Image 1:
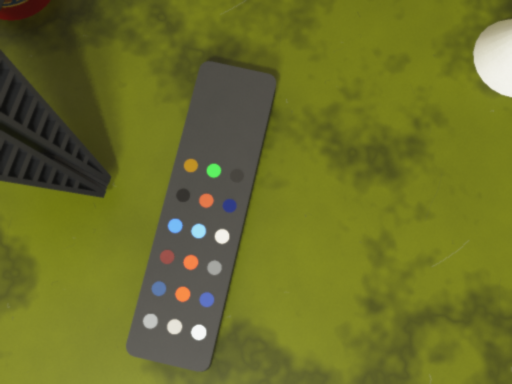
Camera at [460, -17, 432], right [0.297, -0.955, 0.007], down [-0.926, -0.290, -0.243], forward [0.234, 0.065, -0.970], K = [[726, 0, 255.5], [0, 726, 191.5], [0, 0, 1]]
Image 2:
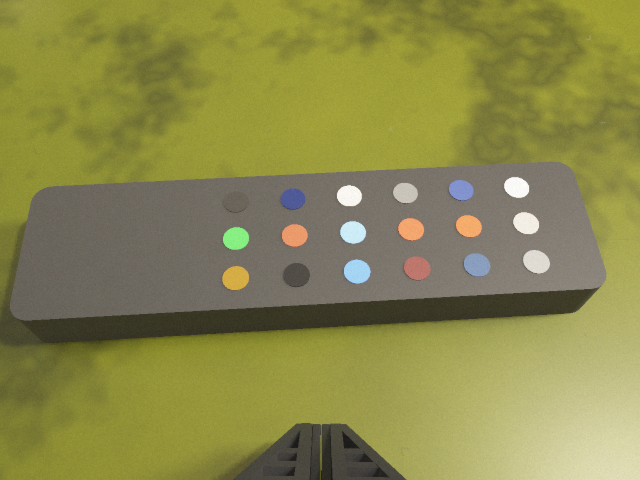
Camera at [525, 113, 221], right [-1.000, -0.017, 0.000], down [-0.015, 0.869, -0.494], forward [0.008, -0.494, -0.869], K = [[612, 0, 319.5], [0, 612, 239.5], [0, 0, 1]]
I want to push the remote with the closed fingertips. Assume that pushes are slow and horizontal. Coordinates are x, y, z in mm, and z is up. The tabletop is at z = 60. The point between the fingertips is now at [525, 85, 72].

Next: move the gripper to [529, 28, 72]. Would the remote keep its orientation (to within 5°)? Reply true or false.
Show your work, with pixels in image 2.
The push goes from [321, 450] to [309, 237].
In image 2, it goes mostly up.
The center of mass is at [309, 249]. Projected to the push's height, it's at [309, 243].
The push's line passes through the center of mass.
Pushing up, through the center of mass, slides it with almost no turn.
Answer: true
